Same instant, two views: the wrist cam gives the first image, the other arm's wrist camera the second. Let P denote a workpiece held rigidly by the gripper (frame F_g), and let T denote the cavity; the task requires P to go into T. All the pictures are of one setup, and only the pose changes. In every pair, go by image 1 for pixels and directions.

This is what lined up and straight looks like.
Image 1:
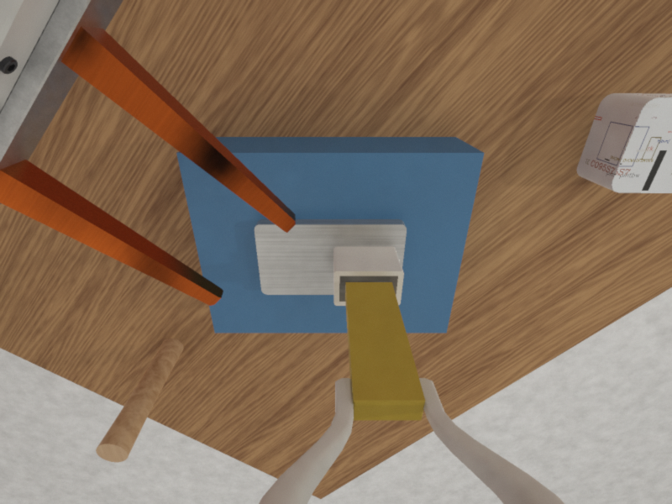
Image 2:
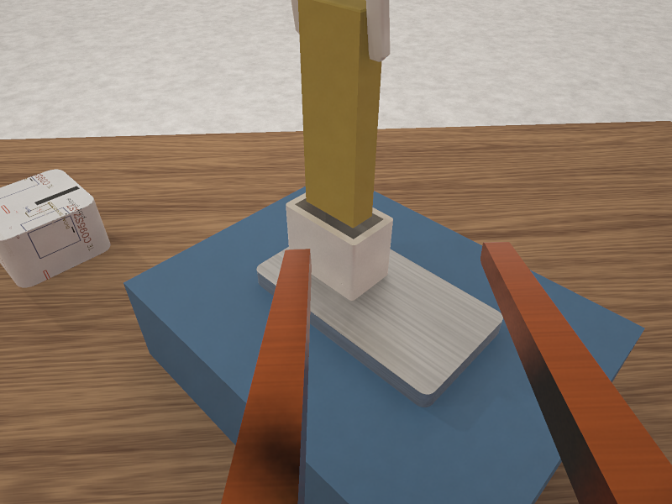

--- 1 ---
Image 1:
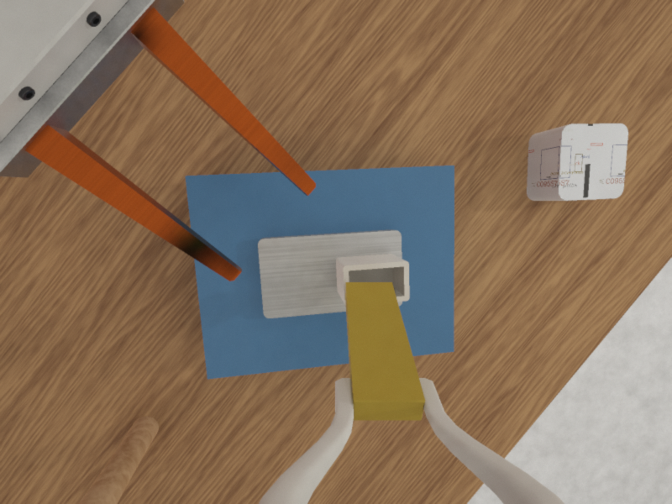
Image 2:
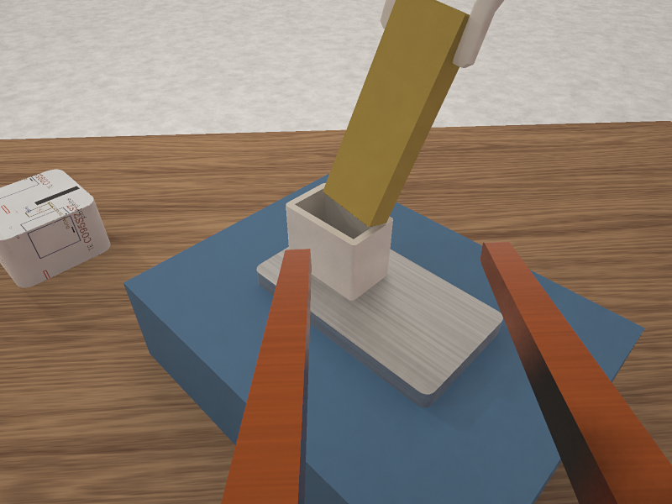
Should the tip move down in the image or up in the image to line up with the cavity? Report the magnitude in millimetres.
2.7 mm up
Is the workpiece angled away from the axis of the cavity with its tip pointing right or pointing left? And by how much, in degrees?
7° right
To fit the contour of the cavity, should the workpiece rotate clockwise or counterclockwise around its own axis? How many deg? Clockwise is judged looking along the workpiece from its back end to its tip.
1° counterclockwise
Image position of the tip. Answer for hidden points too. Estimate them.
(368, 289)

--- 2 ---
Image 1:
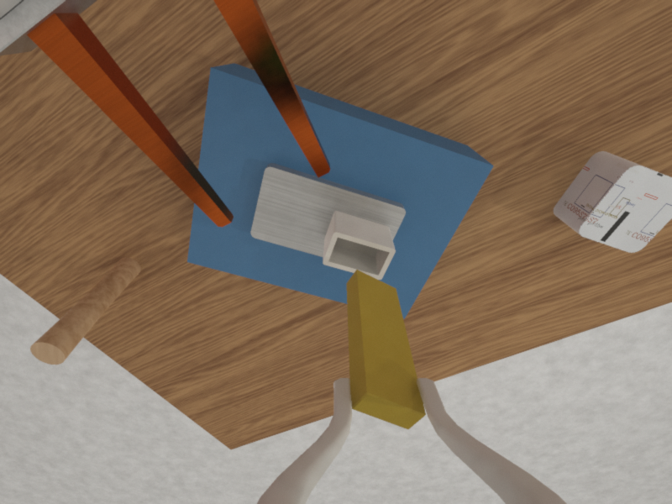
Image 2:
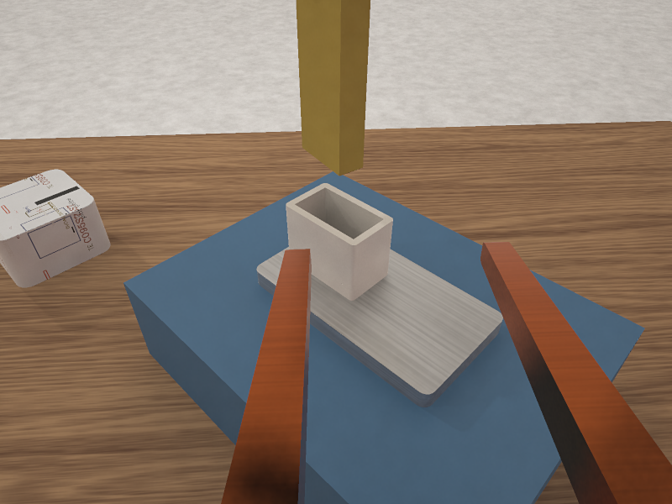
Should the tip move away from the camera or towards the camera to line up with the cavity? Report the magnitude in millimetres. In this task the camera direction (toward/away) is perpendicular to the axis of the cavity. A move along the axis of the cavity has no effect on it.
7.8 mm towards
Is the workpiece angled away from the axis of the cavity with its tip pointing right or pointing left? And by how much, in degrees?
0°
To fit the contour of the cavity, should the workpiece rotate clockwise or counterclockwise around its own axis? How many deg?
12° counterclockwise
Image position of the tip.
(371, 285)
